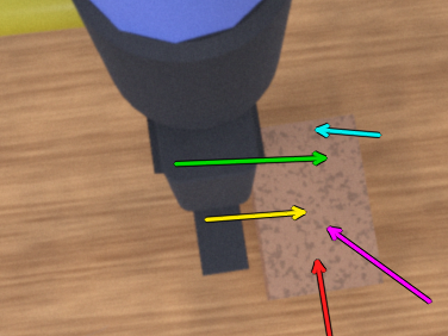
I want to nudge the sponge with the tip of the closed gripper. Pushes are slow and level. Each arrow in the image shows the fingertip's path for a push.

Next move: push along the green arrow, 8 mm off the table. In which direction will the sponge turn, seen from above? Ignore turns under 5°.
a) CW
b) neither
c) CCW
a
